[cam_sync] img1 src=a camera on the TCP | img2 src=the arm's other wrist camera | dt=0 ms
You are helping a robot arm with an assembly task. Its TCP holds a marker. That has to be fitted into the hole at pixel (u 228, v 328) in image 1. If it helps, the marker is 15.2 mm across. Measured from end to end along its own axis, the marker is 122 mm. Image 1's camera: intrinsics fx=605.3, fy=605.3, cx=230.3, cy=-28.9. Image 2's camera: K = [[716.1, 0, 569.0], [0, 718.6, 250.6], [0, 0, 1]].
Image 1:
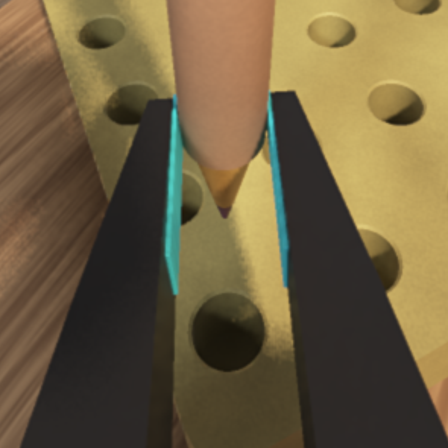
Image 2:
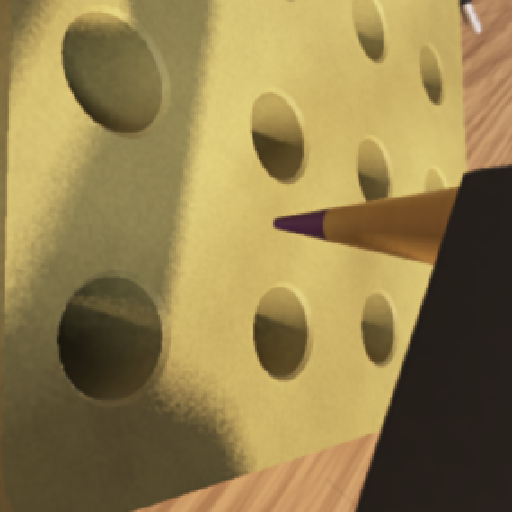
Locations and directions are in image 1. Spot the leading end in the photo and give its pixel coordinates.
[224, 215]
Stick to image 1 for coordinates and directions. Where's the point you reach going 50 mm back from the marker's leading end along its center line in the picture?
[222, 75]
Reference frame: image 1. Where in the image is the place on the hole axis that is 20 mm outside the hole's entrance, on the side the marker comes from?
[223, 284]
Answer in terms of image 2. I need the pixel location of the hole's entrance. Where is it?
[119, 337]
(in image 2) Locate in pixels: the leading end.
[276, 223]
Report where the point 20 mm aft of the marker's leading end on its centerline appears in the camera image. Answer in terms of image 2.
[414, 227]
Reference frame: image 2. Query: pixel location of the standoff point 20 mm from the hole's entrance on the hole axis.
[256, 329]
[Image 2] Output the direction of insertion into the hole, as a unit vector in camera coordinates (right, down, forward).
[-0.97, 0.08, 0.22]
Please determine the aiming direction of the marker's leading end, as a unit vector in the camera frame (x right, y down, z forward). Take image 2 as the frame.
[-0.97, -0.03, 0.24]
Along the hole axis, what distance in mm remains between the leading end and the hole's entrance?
19 mm
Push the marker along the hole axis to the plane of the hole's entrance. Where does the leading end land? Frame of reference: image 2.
[158, 235]
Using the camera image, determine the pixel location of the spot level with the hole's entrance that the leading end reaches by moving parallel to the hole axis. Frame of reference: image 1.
[228, 258]
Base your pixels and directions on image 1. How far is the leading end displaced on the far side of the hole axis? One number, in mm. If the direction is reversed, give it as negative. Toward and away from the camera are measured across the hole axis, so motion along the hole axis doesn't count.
15
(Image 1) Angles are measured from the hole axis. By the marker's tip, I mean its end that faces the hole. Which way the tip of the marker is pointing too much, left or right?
It points too much to the left.
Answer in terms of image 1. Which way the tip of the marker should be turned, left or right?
It should be turned to the right.
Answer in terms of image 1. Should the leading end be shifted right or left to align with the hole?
left
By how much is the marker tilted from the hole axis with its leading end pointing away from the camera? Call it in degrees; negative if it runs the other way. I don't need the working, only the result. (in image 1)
6
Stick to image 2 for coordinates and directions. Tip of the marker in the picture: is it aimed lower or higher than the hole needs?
higher
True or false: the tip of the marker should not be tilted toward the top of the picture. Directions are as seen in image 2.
True
